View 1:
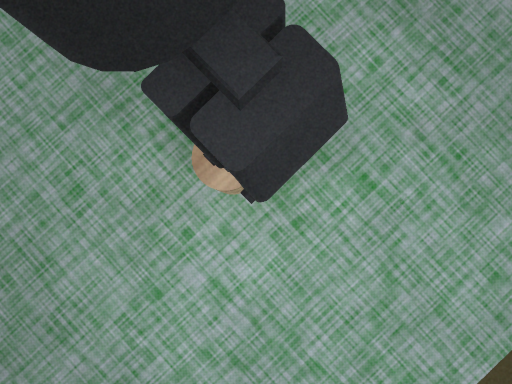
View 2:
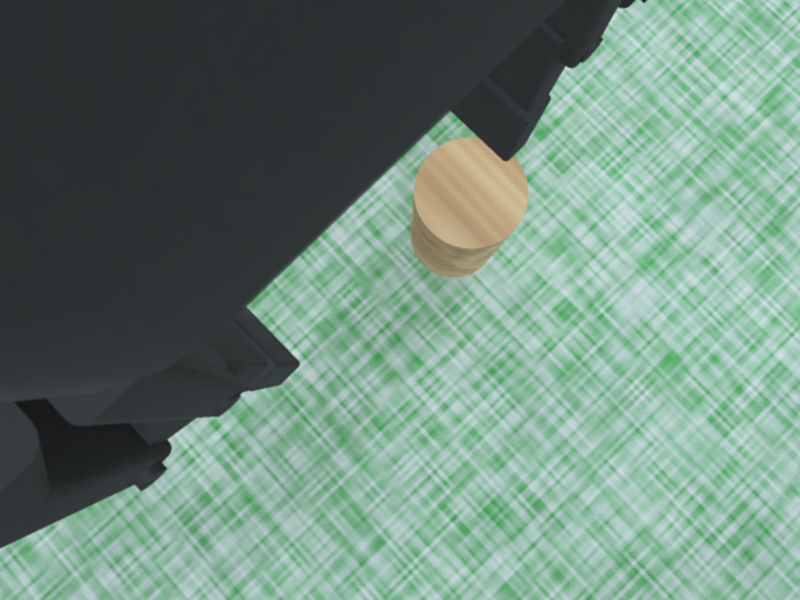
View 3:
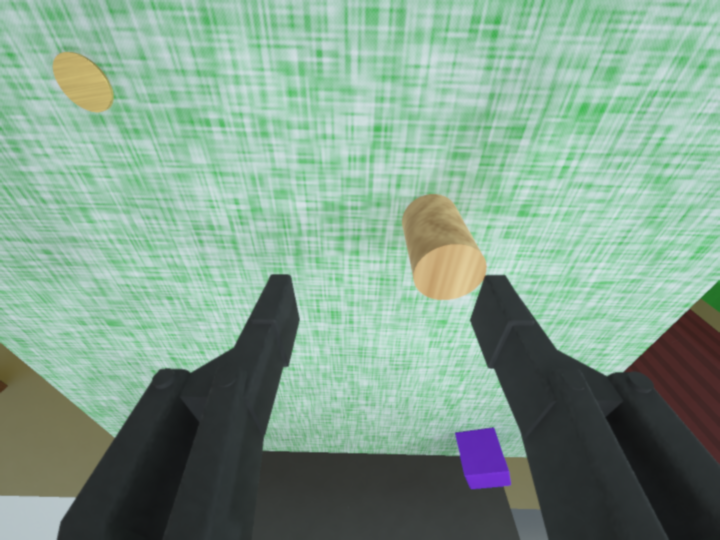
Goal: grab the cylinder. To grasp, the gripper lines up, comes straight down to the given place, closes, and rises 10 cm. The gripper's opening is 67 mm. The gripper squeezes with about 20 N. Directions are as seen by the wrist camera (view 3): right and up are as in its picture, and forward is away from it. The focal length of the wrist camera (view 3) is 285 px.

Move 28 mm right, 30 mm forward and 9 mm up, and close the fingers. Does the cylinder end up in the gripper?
Yes.

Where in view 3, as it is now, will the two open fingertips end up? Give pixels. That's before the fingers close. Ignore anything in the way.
(369, 274) and (510, 274)
